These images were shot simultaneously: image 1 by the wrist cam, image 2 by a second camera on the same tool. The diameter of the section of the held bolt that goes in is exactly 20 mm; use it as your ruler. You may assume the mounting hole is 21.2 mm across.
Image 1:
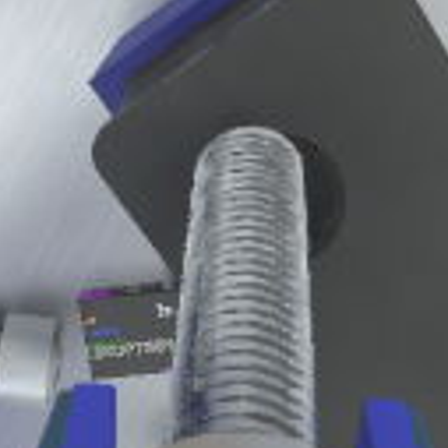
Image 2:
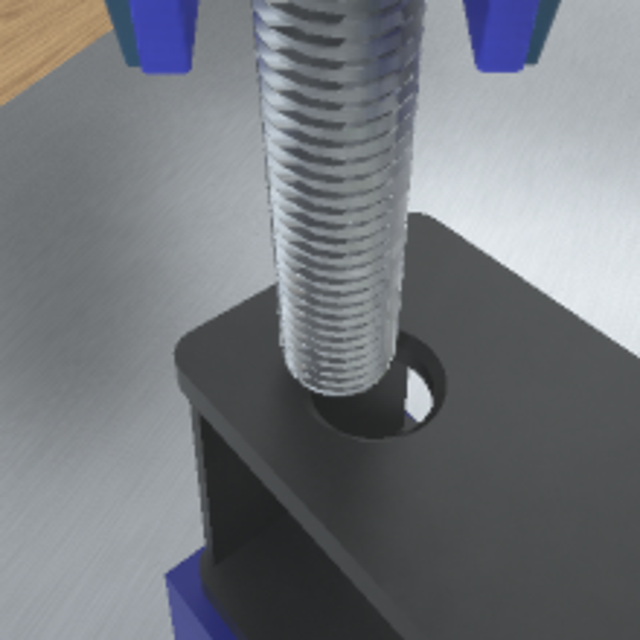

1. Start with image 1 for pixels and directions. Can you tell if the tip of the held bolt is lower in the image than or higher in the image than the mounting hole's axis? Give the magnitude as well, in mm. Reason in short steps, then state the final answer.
Tip at (250,174), mounting hole at (277,203)
Gap along the axis ≈ 2.3 mm
Pushed straight in, it lands at (249,172)
Its miss has a component of 31.3 px toward the top of the picture
Scale that way ≈ 5.44 px/mm
Offset = 31.3 / 5.44 = 5.8 mm
Final answer: 5.8 mm higher
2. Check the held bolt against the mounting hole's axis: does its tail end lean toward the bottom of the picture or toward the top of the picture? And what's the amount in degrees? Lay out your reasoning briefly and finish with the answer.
Tip at (250,174)
50 mm back along its center line: (245,332)
If it were straight, that would be at (260,254)
The difference has a component of 80.6 px toward the bottom of the picture
At about 6.72 px/mm, that's 80.6 / 6.72 = 12.0 mm
Its tail end leans asin(12.0 / 50) = 14° that way, so its tip points toward the top of the picture
Final answer: 14 deg down
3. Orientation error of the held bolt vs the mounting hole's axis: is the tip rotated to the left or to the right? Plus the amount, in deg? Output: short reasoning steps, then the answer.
Tip at (250,174)
50 mm back along its center line: (245,332)
If it were straight, that would be at (260,254)
The difference has a component of 14.4 px to the left
At about 7.04 px/mm, that's 14.4 / 7.04 = 2.0 mm
Its tail end leans asin(2.0 / 50) = 2° that way, so its tip points to the right
Final answer: 2 deg right
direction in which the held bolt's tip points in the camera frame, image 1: [0.02, -0.62, 0.78]
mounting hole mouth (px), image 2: (372,379)
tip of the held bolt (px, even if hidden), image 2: (338,346)
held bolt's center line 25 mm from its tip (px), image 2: (338,264)
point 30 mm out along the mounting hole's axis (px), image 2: (379,244)
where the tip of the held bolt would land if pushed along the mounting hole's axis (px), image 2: (338,355)
